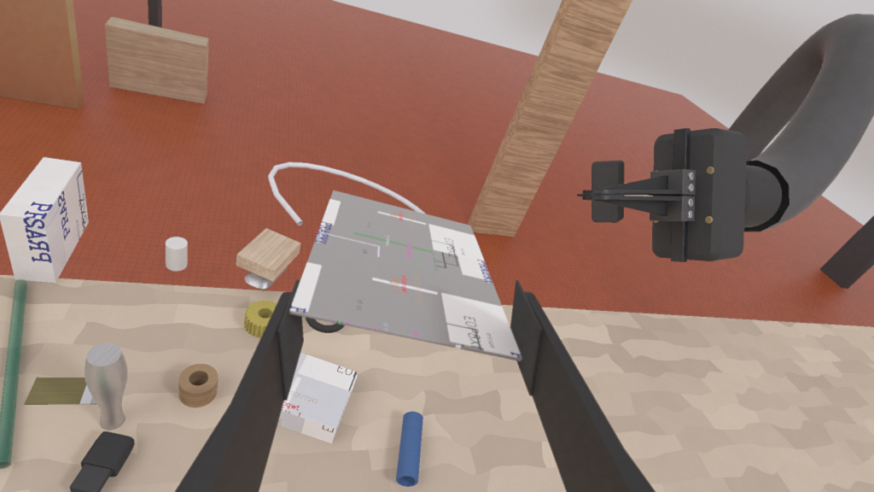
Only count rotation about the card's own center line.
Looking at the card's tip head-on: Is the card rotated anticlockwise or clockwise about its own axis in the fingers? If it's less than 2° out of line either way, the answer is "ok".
anticlockwise
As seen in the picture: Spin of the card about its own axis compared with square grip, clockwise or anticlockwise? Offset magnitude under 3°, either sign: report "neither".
clockwise
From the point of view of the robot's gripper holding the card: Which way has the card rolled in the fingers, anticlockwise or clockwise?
clockwise
